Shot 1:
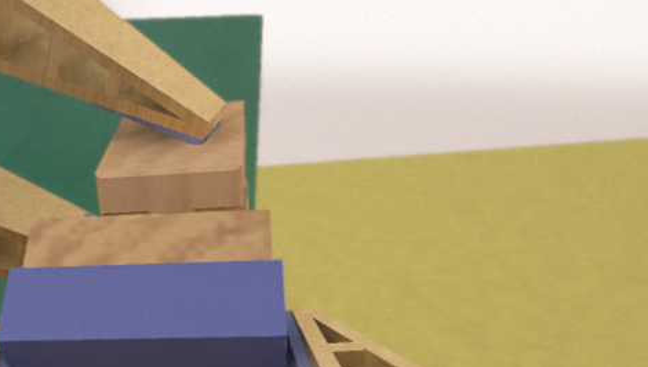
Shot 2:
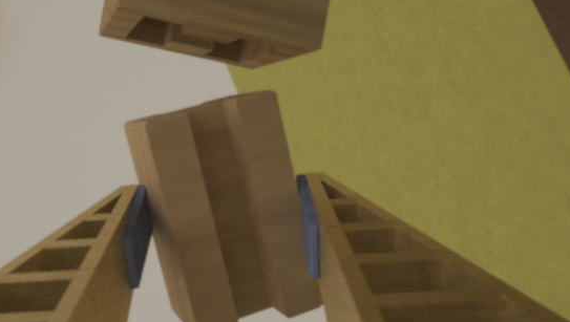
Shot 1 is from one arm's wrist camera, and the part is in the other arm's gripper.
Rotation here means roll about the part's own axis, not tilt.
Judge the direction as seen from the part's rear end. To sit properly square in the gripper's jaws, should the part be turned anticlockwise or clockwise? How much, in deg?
Anticlockwise, 20°

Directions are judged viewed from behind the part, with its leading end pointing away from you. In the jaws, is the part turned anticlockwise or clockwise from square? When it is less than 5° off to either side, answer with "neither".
Clockwise
